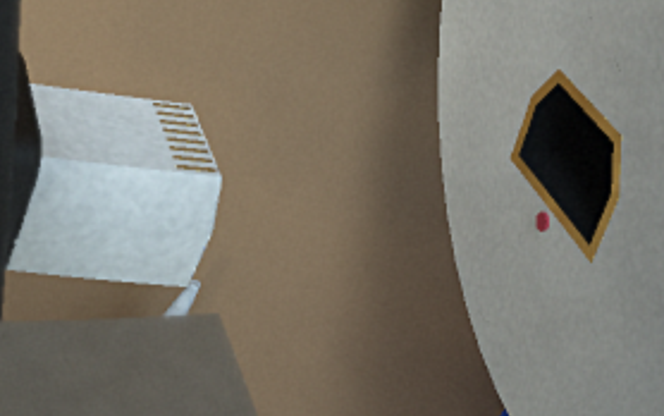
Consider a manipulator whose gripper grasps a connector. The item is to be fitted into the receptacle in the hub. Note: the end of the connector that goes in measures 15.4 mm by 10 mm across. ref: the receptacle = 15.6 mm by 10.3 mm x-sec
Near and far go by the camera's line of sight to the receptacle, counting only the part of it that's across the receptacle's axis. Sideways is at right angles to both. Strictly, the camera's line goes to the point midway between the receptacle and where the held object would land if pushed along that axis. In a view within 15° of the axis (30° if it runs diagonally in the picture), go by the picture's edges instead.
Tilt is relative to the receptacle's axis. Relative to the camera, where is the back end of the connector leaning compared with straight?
Toward the camera

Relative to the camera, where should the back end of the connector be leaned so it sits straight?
Away from the camera

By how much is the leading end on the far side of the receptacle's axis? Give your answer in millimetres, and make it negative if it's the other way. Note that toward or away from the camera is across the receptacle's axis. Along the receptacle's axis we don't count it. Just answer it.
-0.1

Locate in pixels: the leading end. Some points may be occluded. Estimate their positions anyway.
[189, 186]

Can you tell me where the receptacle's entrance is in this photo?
[569, 156]

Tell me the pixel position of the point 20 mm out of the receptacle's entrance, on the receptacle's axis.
[394, 174]

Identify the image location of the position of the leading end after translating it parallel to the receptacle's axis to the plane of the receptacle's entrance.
[569, 155]

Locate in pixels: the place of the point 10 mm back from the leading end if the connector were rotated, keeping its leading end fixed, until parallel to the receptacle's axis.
[76, 188]

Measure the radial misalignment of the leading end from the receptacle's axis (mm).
0.1 mm
